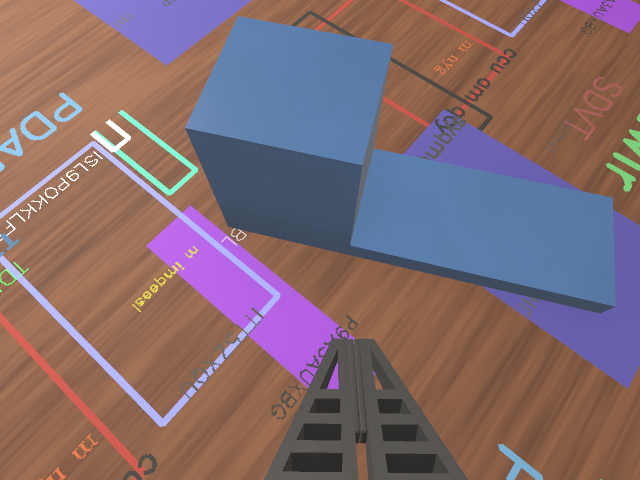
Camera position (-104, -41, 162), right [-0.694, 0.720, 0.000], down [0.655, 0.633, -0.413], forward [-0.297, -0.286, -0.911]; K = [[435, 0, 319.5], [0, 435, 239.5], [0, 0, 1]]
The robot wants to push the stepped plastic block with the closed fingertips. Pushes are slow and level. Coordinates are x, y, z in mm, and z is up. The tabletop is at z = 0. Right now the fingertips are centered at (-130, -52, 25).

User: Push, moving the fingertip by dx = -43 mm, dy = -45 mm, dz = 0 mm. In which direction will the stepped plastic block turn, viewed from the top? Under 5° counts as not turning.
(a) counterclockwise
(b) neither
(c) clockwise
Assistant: b

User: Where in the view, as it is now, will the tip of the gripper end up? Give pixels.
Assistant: (341, 175)

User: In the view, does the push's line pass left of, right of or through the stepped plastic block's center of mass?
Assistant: Through it
